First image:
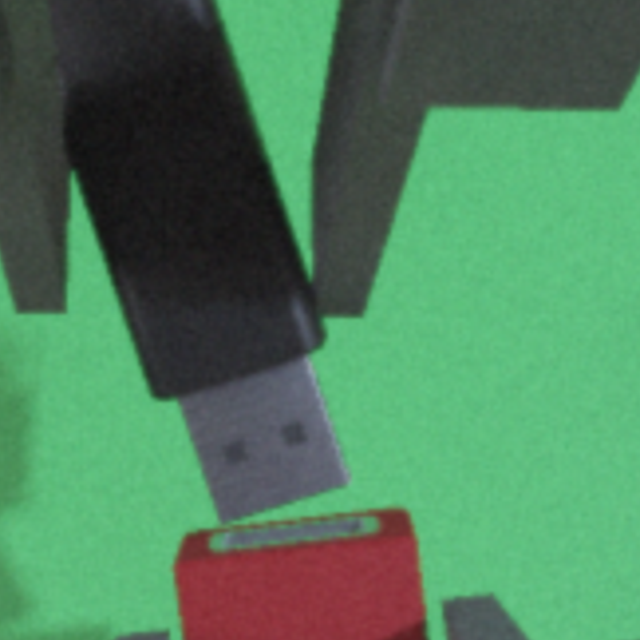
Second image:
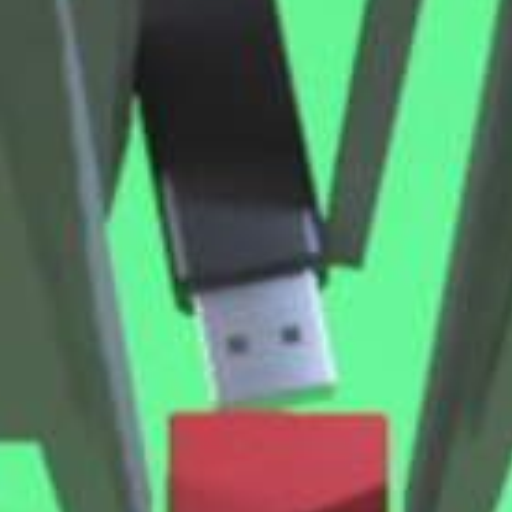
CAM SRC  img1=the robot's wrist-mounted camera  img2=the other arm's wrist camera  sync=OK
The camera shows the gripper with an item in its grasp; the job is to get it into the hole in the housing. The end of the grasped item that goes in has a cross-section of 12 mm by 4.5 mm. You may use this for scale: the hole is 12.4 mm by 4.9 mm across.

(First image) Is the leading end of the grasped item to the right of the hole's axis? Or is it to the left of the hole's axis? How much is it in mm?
0 mm
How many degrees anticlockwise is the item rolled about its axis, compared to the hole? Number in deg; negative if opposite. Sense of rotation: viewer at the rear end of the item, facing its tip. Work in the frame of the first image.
-2
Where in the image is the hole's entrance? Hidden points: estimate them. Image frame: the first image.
[293, 533]
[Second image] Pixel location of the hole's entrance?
[278, 433]
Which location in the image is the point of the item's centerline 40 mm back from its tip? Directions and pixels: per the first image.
[136, 59]
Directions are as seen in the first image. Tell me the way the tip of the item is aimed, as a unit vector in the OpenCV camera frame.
[0.33, 0.94, 0.11]
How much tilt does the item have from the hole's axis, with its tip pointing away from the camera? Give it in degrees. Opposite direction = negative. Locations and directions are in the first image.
+1
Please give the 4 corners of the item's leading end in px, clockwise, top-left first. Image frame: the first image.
[223, 514], [351, 474], [351, 485], [219, 526]
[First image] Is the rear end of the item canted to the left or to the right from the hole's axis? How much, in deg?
left, 11°
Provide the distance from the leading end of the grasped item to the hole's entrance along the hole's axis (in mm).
3 mm
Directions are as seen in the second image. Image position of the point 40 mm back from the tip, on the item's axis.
[202, 34]
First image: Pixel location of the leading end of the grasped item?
[286, 500]
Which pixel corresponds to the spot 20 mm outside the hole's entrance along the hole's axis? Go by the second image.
[279, 242]
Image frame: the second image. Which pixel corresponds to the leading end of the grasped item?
[275, 403]
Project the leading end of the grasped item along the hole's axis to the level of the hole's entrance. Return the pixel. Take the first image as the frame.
[290, 534]
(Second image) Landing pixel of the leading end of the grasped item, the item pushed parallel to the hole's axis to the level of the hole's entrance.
[275, 432]
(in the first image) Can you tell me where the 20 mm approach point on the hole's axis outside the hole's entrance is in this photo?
[264, 306]
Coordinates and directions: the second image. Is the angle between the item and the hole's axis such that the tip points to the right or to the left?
right
